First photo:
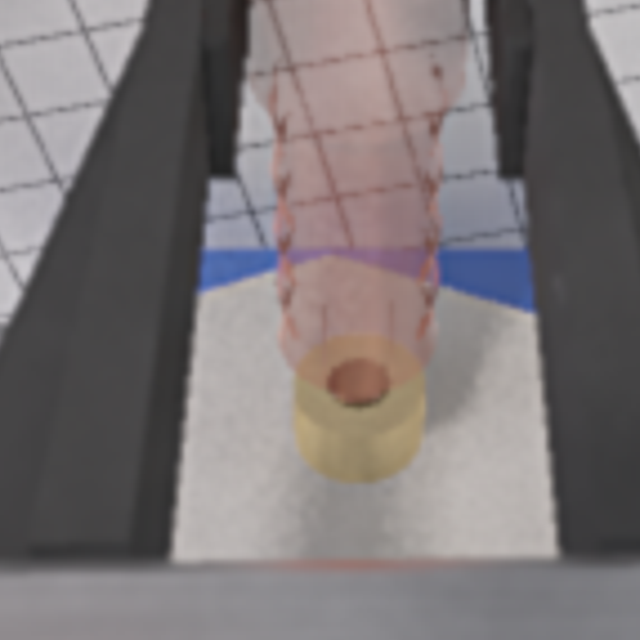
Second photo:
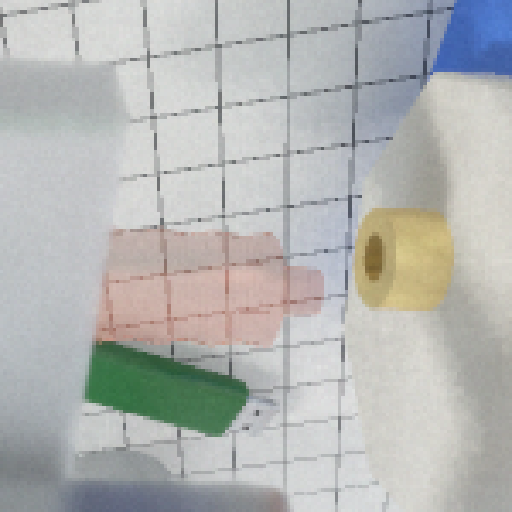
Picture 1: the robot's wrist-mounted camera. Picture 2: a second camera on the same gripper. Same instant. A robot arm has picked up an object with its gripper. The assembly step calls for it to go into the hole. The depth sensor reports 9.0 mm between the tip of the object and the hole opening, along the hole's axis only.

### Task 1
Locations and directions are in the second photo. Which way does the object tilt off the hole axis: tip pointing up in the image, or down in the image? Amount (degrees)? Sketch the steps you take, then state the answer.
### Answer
Tip at (315, 291)
20 mm back along its center line: (141, 285)
If it were straight, that would be at (141, 285)
The difference has a component of 0.0 px up in the image
At about 8.93 px/mm, that's 0.0 / 8.93 = 0.0 mm
Its tail end leans asin(0.0 / 20) = 0° that way
So: 0°

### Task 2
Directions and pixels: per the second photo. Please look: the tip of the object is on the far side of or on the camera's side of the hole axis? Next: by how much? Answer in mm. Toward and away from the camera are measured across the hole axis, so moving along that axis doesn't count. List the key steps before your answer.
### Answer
The second photo: tip at (315, 291), hole at (374, 258)
The first photo: tip at (357, 378), hole at (359, 383)
Let g be the gap along the axis, d the offset away from the second photo's camera, and s the offset downward in the second photo
s ≈ 4.2 mm
In the second photo it looks 6.0 mm out along the axis: 0.92 g + 0.39 d - 0.01 s = 6.0
In the first photo it looks -0.1 mm across the axis (right is positive): -0.59 d - 0.81 s = -0.1
Solving: g = 8.9 mm, d = -5.6 mm
So: 5.6 mm to the camera's side

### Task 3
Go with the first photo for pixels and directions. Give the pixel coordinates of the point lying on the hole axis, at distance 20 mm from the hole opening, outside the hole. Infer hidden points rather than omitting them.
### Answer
(359, 226)

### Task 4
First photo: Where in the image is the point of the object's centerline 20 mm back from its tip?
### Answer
(357, 208)

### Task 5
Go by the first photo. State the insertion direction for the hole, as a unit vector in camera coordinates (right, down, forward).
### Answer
[-0.03, 0.79, 0.61]

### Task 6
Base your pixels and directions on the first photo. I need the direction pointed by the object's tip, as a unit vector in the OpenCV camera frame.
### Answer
[-0.03, 0.79, 0.61]

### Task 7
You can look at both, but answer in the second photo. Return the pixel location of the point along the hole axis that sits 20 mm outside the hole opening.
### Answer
(208, 251)

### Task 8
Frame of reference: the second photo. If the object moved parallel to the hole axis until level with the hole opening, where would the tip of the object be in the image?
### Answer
(392, 294)

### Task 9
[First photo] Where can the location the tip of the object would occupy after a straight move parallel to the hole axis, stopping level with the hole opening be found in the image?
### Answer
(357, 445)

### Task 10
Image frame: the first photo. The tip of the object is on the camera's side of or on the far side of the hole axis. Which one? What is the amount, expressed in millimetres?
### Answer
6.9 mm to the camera's side

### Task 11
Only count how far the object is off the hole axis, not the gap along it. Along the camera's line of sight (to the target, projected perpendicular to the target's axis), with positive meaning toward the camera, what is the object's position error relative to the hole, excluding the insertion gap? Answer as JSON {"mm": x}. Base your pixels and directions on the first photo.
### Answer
{"mm": 6.9}
